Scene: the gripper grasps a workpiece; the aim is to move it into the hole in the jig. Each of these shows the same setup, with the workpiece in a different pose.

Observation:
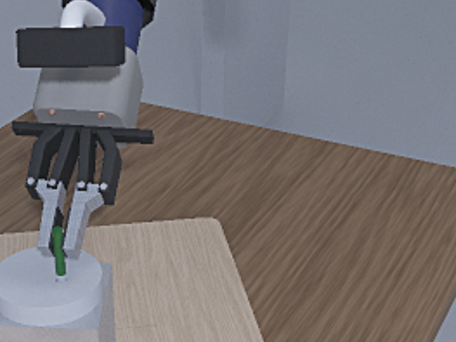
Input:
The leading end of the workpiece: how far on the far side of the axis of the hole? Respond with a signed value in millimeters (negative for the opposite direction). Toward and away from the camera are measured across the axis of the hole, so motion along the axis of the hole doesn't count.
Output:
0

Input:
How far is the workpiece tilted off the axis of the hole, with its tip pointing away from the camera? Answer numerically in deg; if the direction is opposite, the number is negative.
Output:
0

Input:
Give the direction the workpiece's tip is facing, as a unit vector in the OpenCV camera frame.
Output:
[0.03, 0.84, 0.55]

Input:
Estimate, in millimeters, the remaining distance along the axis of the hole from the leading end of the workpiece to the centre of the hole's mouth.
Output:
5 mm

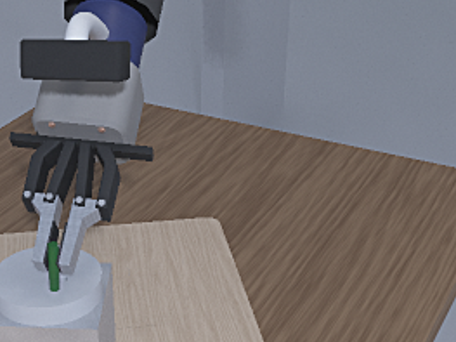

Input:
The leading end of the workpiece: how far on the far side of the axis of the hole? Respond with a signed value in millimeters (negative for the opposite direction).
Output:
-15

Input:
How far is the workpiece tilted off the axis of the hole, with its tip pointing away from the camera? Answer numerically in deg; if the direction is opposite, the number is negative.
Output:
0

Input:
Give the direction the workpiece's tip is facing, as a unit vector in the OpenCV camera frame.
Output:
[-0.01, 0.84, 0.53]

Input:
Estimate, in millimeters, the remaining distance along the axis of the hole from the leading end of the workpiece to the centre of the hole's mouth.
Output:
3 mm

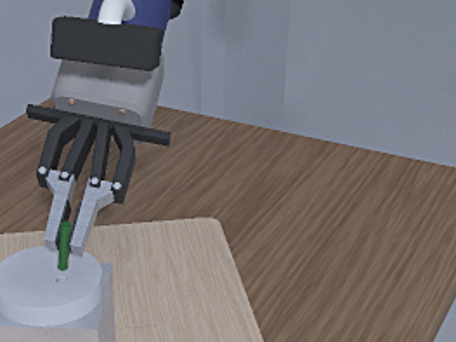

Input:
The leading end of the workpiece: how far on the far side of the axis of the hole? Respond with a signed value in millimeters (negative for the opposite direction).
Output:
-7

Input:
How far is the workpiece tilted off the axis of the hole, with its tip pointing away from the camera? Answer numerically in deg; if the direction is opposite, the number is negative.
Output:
4

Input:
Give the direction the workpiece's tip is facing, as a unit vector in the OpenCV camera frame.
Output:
[-0.11, 0.80, 0.59]

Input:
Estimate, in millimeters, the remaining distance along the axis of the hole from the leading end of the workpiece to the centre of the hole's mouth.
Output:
14 mm

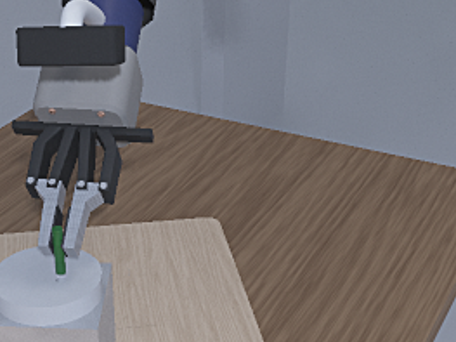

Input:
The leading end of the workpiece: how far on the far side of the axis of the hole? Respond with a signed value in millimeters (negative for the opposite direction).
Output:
0

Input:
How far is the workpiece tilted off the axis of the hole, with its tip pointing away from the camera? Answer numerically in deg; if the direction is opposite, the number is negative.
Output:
0

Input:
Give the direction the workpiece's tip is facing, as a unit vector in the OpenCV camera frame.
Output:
[0.03, 0.84, 0.55]

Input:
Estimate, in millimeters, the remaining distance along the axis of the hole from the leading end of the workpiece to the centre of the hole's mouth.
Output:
6 mm

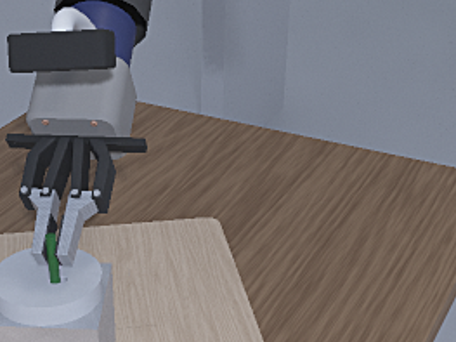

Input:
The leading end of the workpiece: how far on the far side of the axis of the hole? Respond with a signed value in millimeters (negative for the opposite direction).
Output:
-6

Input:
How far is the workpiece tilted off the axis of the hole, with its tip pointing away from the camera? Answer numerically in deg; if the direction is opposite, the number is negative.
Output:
-4

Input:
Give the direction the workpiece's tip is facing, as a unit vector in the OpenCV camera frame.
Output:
[0.05, 0.88, 0.48]

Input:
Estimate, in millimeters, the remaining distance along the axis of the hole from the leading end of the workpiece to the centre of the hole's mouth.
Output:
3 mm

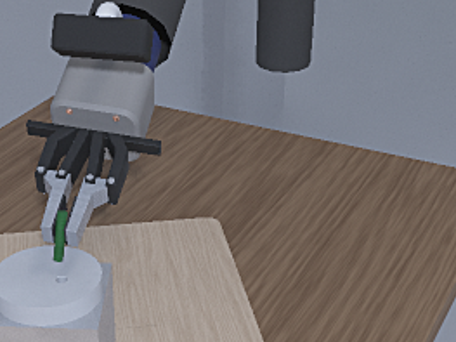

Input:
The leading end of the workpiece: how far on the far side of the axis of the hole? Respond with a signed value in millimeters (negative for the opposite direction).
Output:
10

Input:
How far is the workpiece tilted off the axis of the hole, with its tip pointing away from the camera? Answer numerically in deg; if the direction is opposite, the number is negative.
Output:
-11

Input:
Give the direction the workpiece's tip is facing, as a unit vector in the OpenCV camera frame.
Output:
[-0.11, 0.93, 0.36]

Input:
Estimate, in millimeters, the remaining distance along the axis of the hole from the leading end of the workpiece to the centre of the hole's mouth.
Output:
9 mm

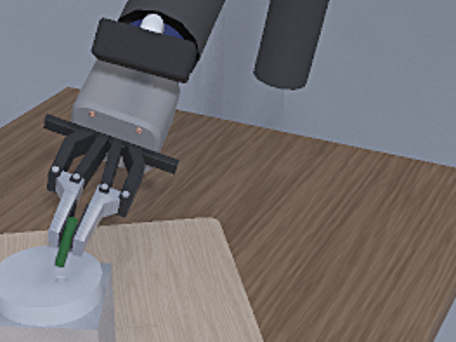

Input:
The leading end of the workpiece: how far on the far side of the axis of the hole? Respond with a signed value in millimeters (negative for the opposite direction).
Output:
-2

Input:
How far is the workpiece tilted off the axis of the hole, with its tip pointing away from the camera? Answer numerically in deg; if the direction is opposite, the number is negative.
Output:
-8

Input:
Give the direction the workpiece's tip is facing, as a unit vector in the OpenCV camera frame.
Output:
[-0.29, 0.88, 0.38]

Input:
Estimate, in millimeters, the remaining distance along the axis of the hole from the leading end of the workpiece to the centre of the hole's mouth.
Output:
13 mm

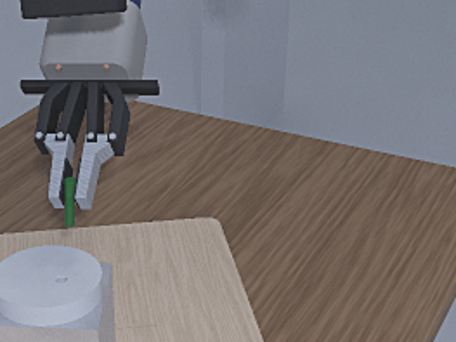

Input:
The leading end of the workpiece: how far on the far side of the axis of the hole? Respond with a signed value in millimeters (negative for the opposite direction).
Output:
26

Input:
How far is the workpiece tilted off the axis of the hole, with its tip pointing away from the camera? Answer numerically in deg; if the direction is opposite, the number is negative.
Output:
2

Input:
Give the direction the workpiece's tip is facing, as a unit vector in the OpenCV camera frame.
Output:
[-0.05, 0.83, 0.56]

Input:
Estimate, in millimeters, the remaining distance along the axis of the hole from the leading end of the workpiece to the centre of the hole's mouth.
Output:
27 mm
